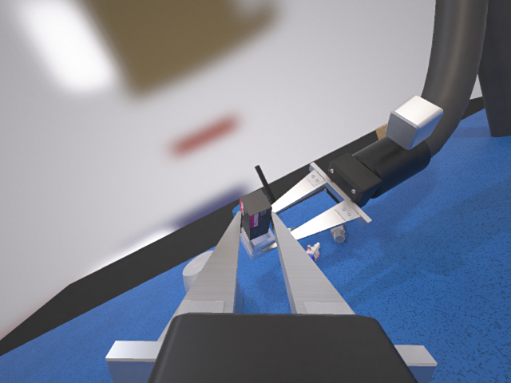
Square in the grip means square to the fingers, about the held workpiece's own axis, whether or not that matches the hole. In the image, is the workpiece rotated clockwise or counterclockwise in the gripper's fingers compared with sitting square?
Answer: counterclockwise

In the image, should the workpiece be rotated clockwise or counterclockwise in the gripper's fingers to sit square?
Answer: clockwise

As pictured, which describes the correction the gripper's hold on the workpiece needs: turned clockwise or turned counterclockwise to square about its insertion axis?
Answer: It needs to be turned clockwise.

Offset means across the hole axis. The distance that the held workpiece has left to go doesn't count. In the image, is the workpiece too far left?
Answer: Yes

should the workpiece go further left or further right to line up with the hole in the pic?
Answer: further right

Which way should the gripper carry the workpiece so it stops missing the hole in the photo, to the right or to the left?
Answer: It should carry it to the right.

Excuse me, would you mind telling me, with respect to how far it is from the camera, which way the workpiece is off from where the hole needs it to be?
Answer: Too near the camera
